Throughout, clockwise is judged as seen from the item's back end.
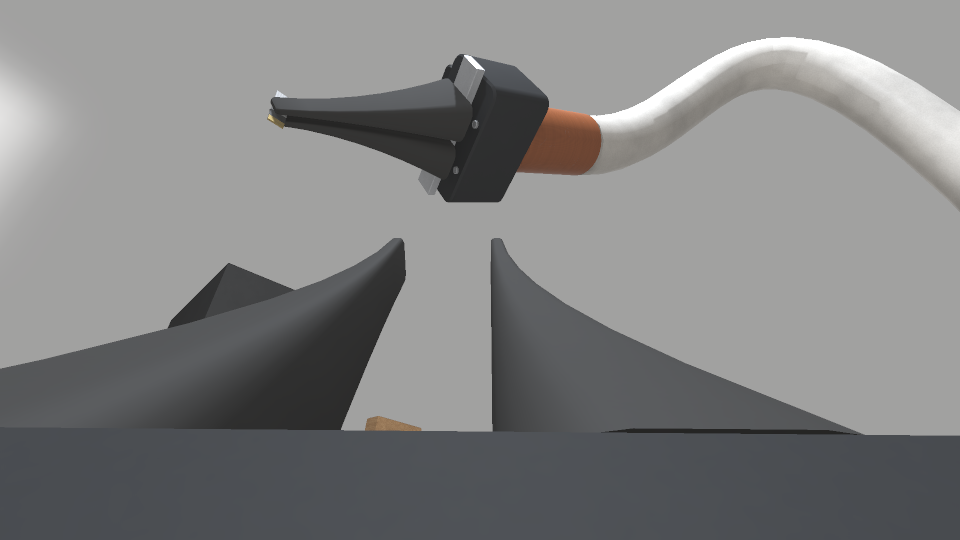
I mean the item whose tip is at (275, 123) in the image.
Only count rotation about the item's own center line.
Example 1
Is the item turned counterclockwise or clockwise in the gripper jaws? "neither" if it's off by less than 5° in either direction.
Counterclockwise
